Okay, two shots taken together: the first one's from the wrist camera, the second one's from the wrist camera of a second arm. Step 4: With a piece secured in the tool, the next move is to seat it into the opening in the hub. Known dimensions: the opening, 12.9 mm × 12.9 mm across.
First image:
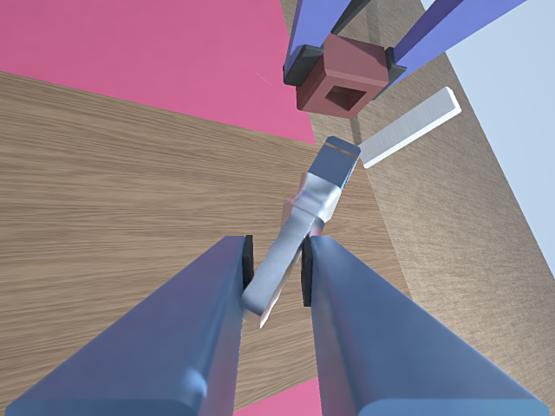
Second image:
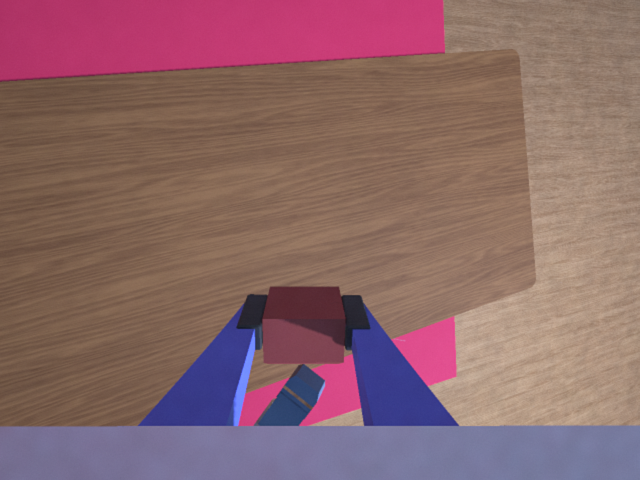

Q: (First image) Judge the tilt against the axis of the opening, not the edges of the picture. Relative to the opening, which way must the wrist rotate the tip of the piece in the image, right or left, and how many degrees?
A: Left, 26 degrees
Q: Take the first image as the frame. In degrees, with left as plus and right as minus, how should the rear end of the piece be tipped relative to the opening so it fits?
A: -26°
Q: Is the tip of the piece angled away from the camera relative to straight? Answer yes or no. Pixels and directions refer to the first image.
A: yes
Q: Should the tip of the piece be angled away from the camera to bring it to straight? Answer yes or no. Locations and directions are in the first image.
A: no
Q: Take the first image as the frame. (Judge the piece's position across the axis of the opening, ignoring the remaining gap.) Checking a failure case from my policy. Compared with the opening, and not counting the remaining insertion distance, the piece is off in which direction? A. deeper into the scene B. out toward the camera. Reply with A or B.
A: A
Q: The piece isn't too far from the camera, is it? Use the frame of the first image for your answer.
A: Yes, it is.
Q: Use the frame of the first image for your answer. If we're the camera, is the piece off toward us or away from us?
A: away from us
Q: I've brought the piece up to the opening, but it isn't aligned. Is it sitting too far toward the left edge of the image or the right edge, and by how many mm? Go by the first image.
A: The left edge, 1.1 mm
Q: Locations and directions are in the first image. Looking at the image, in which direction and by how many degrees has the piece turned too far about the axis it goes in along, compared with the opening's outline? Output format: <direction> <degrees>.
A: counterclockwise 19
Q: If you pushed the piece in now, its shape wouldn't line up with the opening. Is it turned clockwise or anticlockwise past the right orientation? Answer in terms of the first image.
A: It's turned anticlockwise past it.
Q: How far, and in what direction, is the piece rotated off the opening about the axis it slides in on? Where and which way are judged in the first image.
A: 19 degrees counterclockwise
